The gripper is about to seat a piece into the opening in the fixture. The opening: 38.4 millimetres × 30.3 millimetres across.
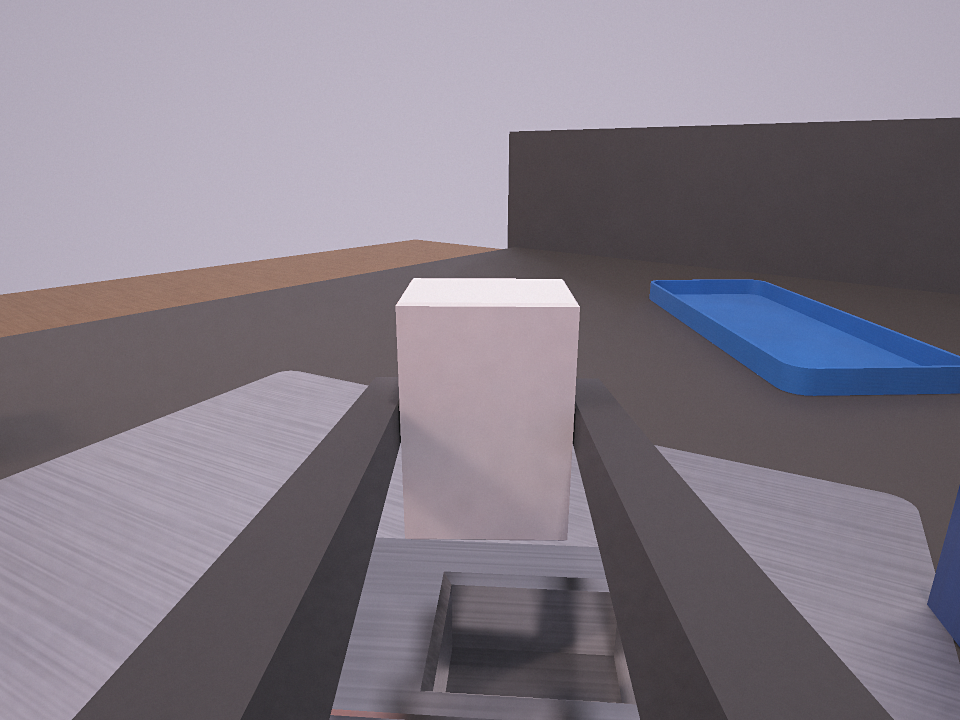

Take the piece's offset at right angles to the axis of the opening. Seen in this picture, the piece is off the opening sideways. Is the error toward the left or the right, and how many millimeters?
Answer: Toward the left, 11.1 mm
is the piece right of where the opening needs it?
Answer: no
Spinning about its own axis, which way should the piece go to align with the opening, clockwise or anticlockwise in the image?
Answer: It should go clockwise.
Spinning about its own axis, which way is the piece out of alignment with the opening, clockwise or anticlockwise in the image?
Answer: It's out anticlockwise.
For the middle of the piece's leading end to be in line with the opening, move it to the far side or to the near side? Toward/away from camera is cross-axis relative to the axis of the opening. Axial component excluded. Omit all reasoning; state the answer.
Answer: Near side
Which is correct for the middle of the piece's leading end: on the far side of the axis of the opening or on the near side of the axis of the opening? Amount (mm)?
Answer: Far side, 15.3 mm
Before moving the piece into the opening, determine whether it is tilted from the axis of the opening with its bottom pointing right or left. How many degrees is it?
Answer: 0 degrees
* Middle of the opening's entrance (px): [536, 629]
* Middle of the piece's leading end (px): [486, 508]
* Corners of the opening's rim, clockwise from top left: [451, 577], [619, 585], [644, 695], [432, 683]
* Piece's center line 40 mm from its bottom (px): [487, 333]
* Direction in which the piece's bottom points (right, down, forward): [0.00, 0.95, 0.31]
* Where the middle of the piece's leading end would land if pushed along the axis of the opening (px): [485, 578]
